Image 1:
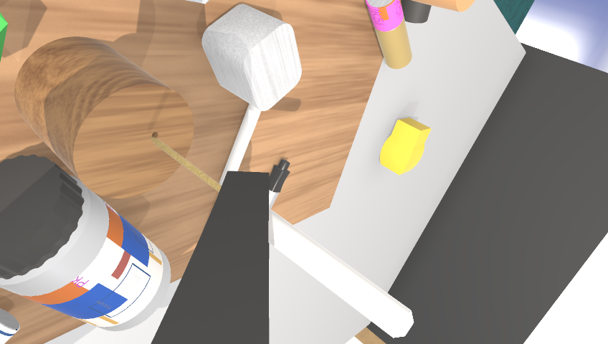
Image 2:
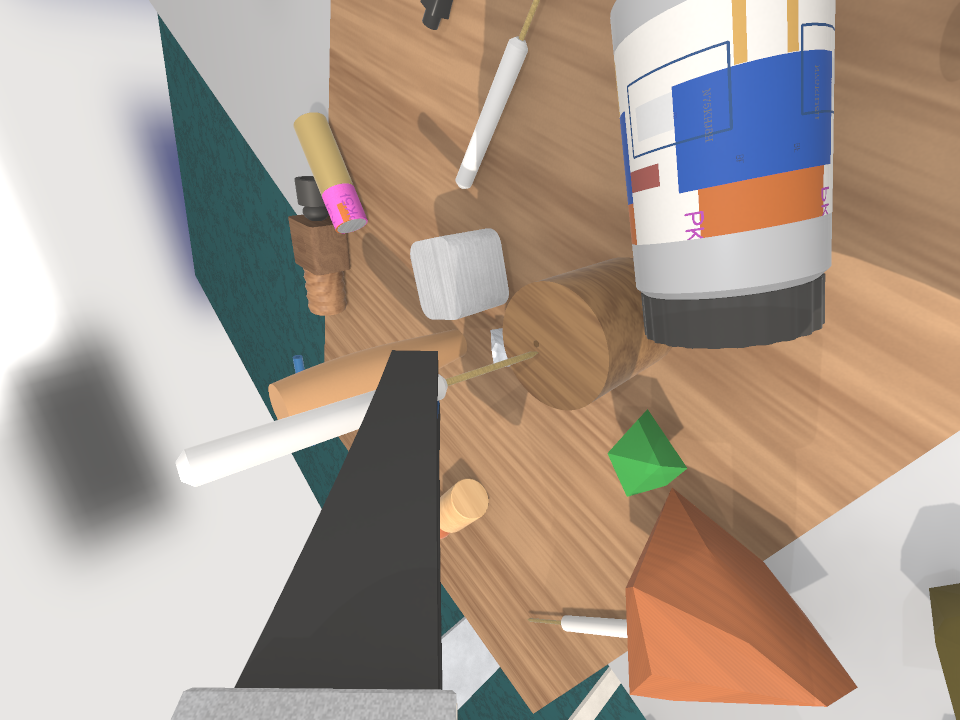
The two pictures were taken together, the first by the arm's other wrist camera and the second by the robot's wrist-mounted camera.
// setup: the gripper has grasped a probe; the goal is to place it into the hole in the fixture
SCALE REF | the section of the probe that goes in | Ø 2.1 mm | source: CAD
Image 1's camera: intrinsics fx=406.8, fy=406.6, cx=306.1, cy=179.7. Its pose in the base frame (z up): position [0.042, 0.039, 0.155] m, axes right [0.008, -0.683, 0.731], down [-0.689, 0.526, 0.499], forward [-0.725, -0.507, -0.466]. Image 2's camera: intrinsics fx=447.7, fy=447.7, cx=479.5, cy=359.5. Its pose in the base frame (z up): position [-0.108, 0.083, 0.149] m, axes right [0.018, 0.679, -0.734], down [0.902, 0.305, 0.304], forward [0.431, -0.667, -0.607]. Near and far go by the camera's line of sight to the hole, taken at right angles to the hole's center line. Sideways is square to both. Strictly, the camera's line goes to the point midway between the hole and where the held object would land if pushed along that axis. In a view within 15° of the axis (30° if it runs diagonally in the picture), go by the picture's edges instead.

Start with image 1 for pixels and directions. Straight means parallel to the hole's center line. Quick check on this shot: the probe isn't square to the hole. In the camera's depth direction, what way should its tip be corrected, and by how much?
Away from the camera, 4°

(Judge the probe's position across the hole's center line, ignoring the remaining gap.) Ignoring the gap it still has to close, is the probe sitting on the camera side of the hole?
Yes

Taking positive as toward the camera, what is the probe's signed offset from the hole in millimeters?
+2.6 mm
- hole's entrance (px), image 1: [155, 135]
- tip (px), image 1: [150, 137]
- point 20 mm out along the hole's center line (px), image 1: [189, 163]
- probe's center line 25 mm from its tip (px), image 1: [199, 173]
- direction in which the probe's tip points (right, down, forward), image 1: [-0.77, -0.50, 0.40]
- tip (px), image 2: [538, 352]
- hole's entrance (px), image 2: [536, 343]
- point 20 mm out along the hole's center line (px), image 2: [492, 362]
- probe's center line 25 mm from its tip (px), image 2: [478, 372]
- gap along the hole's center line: 1.8 mm
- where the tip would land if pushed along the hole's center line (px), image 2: [541, 350]
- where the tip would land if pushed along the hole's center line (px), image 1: [147, 134]

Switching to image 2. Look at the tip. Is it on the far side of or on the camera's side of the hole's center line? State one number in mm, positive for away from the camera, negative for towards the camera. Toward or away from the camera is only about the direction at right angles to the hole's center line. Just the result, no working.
-1.0

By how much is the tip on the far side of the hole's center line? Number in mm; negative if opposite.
-1.0

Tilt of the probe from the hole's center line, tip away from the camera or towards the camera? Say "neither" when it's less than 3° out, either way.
neither
